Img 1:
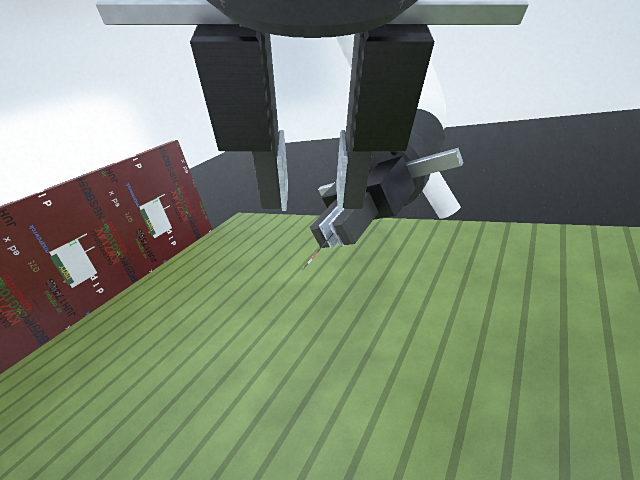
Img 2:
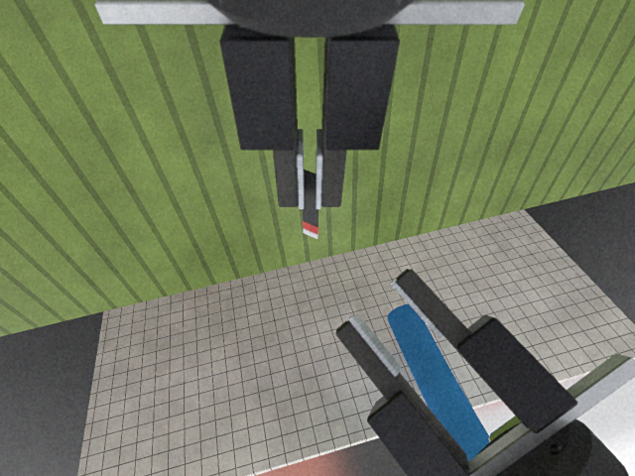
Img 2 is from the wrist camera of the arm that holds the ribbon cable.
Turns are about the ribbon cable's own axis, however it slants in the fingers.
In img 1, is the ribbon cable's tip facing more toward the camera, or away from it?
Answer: toward
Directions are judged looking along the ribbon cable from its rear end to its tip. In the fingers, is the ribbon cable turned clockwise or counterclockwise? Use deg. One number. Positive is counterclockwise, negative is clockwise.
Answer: -29
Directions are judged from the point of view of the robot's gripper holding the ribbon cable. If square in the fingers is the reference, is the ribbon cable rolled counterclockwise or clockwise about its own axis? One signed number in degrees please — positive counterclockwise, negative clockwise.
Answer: -29
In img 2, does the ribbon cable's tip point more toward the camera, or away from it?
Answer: away
